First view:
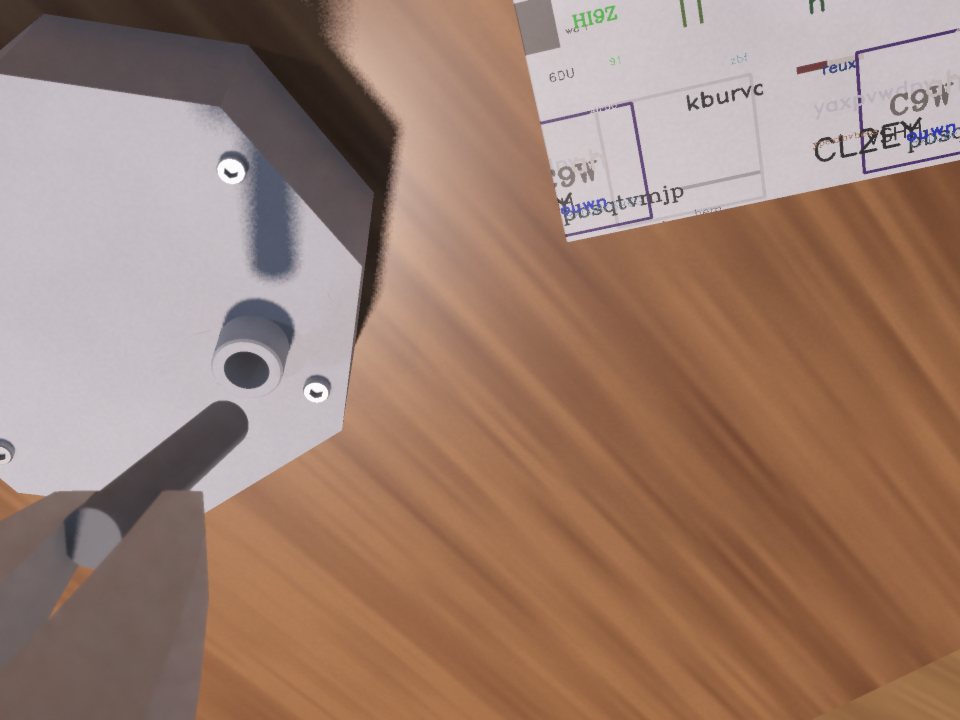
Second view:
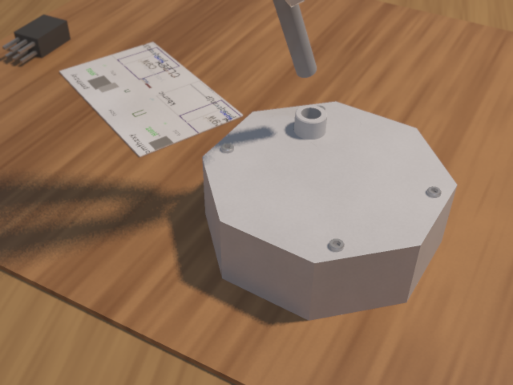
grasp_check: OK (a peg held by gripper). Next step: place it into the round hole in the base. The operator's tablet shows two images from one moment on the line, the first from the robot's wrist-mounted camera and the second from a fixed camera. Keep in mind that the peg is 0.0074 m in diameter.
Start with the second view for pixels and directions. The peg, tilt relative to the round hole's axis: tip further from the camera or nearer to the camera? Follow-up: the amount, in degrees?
Further, 16°
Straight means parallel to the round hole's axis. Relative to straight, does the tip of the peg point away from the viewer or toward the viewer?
away
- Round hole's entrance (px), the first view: (246, 370)
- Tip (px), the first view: (225, 423)
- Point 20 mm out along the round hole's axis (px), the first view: (225, 444)
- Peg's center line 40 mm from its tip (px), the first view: (117, 515)
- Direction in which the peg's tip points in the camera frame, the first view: [0.12, -0.23, 0.97]
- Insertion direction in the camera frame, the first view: [0.00, -0.56, 0.83]
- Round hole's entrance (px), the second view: (311, 113)
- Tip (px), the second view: (306, 70)
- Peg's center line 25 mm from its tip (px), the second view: (290, 16)
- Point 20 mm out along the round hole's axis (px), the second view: (314, 66)
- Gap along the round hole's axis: 19 mm
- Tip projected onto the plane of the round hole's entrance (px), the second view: (303, 114)
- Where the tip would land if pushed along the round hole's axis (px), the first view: (245, 354)
